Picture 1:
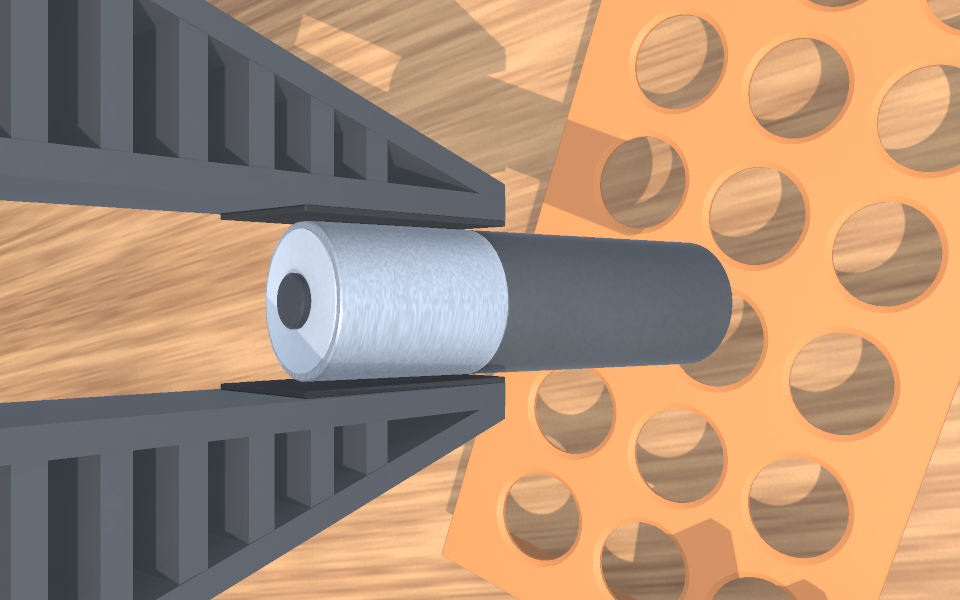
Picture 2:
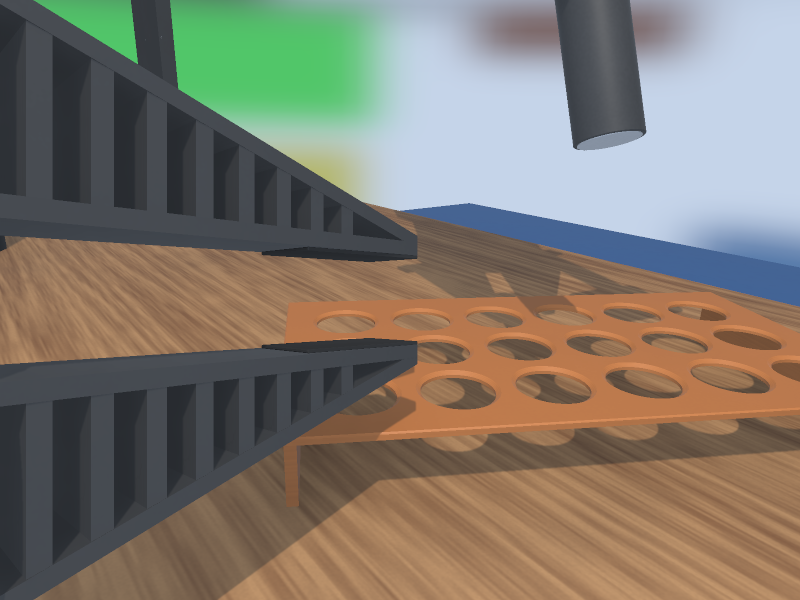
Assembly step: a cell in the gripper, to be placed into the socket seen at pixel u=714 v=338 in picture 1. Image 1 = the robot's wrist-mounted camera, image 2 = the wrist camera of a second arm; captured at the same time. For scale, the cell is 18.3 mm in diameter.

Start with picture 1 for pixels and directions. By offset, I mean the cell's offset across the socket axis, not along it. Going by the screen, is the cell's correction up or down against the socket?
The correction is down on the screen.
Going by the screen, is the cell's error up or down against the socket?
The error is up on the screen.
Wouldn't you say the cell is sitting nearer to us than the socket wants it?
Yes
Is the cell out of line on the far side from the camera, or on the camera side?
On the camera side, 19.2 mm.
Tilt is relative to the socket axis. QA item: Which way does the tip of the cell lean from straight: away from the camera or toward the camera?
The tip leans 20° toward the camera.
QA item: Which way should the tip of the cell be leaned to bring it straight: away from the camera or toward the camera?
The tip should be leaned 20° away from the camera.
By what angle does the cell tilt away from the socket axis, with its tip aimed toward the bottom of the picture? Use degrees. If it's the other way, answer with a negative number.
1
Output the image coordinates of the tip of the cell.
(685, 303)
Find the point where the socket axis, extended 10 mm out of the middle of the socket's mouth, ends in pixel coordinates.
(697, 339)
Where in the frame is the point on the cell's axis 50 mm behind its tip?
(409, 301)
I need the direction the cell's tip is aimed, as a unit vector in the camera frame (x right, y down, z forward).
[0.80, 0.00, 0.60]
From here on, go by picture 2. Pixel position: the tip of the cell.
(609, 141)
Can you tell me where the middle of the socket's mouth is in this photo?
(519, 345)
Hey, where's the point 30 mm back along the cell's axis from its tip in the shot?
(594, 28)
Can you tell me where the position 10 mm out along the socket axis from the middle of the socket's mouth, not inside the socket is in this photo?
(522, 316)
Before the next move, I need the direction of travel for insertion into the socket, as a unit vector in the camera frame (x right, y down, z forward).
[-0.02, 0.95, 0.32]
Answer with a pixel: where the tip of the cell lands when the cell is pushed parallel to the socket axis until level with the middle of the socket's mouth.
(579, 363)
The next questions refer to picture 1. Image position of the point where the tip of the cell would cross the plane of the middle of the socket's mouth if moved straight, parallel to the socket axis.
(804, 302)
